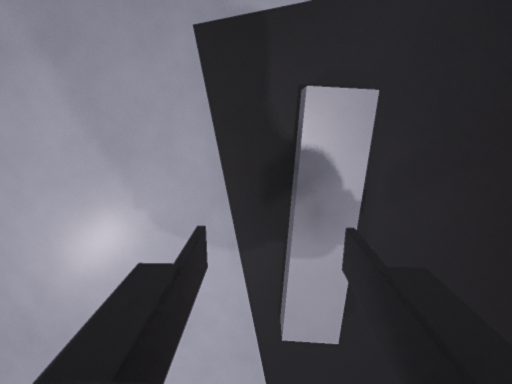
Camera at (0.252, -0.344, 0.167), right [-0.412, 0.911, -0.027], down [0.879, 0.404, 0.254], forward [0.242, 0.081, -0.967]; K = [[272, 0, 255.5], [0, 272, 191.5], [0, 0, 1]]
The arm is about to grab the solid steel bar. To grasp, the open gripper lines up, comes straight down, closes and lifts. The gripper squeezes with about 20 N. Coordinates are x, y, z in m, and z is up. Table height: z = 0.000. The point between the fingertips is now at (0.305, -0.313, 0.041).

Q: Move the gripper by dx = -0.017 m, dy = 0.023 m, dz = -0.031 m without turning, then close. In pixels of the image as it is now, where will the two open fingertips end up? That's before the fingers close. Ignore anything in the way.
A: (263, 214) and (375, 216)

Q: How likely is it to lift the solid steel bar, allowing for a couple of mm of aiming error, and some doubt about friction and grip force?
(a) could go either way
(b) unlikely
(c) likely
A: c

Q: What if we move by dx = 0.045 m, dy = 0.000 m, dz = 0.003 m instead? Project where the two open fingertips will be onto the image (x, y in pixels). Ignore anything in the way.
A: (175, 318) and (303, 321)

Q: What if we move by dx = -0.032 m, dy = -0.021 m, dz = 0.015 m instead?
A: (182, 179) and (346, 180)
